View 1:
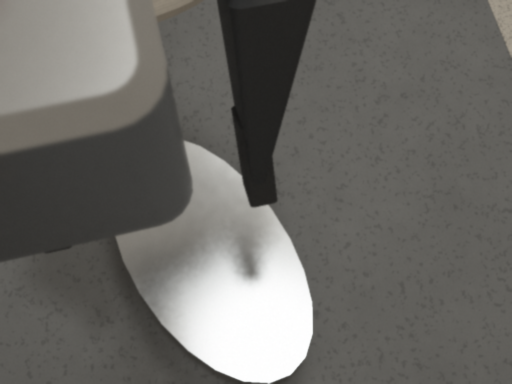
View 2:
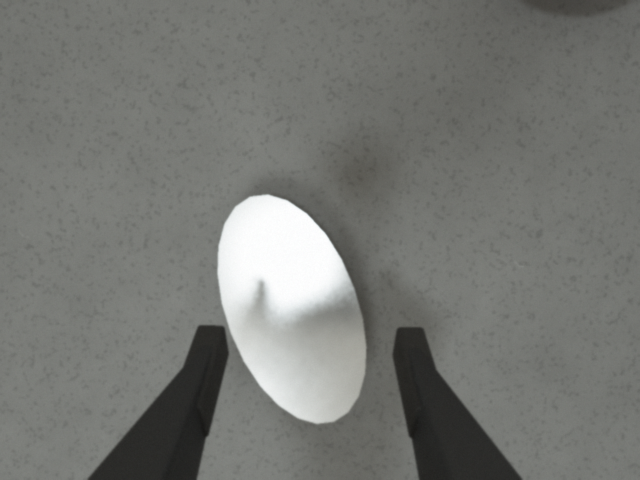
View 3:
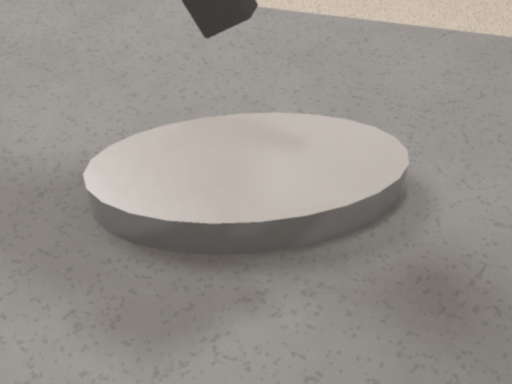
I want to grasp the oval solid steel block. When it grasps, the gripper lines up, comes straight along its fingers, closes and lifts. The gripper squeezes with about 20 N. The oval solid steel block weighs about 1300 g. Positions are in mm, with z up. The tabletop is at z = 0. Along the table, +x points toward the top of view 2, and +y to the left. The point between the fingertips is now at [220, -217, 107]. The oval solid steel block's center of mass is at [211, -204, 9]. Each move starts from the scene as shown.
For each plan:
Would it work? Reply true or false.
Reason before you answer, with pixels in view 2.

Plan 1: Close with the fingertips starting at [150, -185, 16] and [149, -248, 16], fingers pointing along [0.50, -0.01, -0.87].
Open fingertips: [262, 406] and [363, 407]
Their height above the table: 16 mm
Way in: clear.
The fingers overlap it by 6 mm from their tips.
They meet a corner or a slope.
That's too steep for friction to hold.
Answer: false

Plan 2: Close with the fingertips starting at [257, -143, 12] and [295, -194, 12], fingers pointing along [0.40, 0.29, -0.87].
Open fingertips: [193, 234] and [275, 174]
Their height above the table: 12 mm
Way in: clear.
The fingers overlap it by 11 mm from their tips.
They meet a corner or a slope.
That's too steep for friction to hold.
Answer: false
